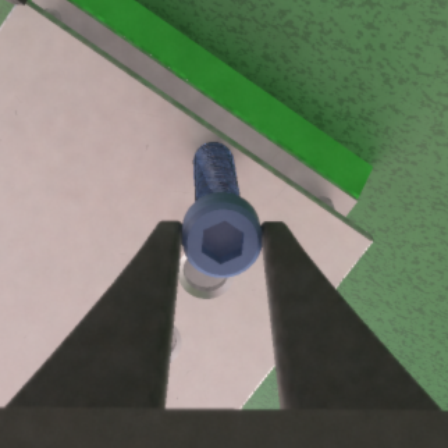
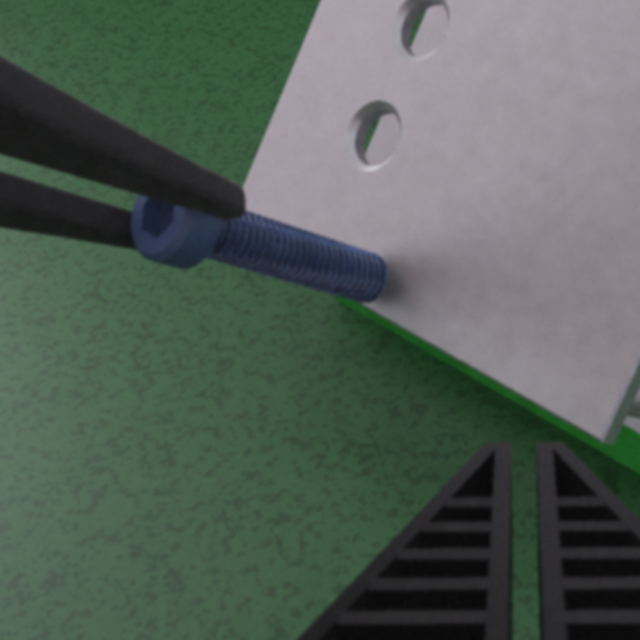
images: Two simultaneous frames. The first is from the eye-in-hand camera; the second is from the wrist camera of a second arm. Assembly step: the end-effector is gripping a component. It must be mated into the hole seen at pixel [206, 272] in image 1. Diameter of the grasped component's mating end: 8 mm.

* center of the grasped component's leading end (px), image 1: (213, 160)
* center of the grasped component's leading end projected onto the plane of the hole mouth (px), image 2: (375, 280)
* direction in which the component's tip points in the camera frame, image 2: [0.60, 0.18, 0.78]
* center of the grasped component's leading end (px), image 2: (370, 278)
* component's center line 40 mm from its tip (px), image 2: (162, 214)
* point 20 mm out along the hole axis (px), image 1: (204, 315)
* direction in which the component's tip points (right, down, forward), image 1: [-0.03, -0.26, 0.97]

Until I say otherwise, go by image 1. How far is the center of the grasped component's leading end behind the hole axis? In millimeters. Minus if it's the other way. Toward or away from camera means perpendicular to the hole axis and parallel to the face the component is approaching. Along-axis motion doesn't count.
-23.4

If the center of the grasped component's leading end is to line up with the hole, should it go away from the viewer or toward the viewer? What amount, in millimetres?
away, 23.4 mm

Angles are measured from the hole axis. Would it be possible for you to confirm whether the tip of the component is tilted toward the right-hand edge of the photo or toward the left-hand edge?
It is tilted toward the left-hand edge.

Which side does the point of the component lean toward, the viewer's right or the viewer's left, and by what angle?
The viewer's left, 2°
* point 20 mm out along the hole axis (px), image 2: (285, 97)
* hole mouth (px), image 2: (372, 135)
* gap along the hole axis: 1.2 mm
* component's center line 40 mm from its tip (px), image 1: (222, 240)
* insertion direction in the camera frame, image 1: [0.01, -0.23, 0.97]

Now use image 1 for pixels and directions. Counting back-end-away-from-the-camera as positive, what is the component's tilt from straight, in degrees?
2 degrees

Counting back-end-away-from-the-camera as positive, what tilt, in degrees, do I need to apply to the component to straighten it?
-2 degrees
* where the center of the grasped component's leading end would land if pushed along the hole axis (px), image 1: (213, 158)
